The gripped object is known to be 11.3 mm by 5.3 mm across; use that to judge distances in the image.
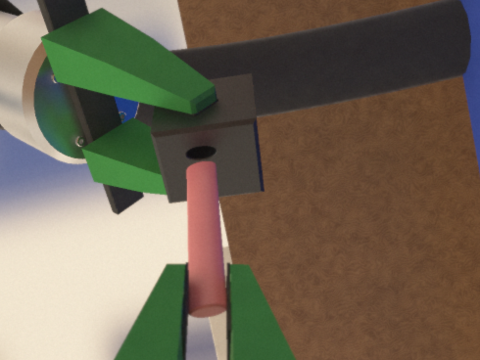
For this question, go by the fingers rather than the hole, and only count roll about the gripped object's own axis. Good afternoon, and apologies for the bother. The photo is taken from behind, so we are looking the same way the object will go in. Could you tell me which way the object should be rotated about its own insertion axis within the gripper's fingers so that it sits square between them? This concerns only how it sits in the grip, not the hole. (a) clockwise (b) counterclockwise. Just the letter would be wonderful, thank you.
a

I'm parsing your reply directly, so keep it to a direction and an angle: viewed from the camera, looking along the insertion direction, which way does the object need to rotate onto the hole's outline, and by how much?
clockwise 4°

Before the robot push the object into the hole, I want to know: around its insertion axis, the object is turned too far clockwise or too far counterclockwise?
Too far counterclockwise

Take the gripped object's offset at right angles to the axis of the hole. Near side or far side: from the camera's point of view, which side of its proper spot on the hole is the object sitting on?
Far side

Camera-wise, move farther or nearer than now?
Nearer

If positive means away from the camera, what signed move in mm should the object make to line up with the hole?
-1.7 mm

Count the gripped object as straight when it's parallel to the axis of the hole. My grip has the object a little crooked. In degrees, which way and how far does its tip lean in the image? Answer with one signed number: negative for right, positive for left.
2°

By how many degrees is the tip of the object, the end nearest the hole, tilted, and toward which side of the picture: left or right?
2° to the left
